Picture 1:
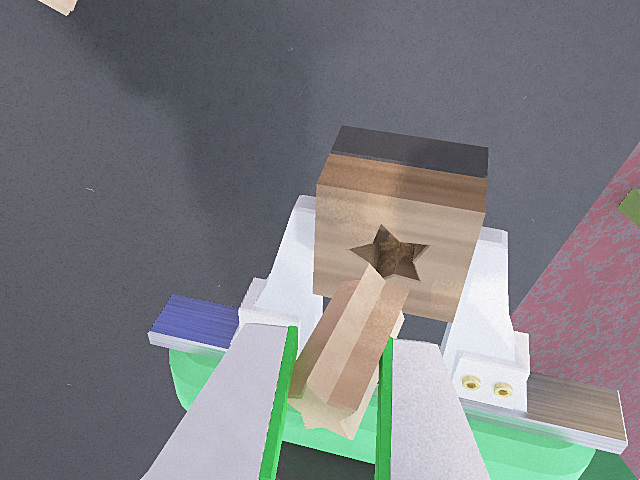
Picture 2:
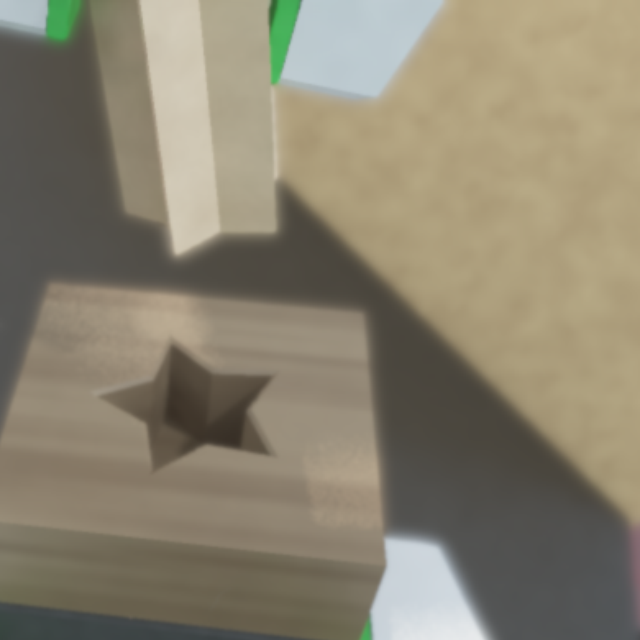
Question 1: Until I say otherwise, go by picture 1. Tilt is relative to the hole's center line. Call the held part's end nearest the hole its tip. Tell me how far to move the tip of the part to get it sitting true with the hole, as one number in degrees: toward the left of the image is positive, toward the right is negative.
10°
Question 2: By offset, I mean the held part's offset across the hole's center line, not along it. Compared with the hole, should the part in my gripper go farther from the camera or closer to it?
It should go farther from the camera.
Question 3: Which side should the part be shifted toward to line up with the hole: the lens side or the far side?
the far side
